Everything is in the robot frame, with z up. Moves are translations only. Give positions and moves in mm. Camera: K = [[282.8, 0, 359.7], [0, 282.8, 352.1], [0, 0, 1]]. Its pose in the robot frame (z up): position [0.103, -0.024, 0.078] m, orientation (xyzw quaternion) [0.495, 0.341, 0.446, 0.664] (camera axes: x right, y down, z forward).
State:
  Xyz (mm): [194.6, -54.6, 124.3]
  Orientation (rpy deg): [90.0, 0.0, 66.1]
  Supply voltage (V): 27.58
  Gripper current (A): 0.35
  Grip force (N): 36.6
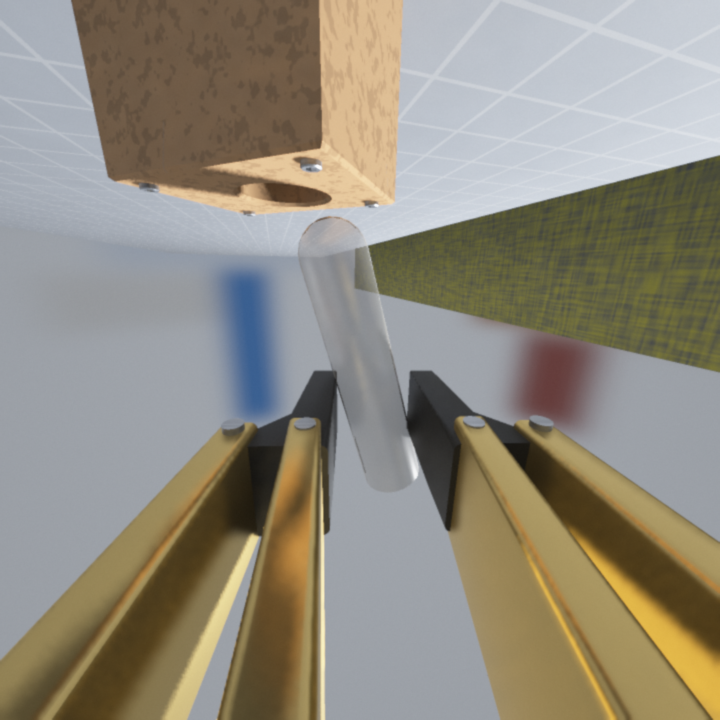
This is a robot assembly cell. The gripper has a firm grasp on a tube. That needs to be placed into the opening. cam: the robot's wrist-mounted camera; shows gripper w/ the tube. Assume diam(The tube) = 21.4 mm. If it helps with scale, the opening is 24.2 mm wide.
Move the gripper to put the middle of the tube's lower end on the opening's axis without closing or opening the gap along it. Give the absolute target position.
[187.9, -63.0, 124.3]
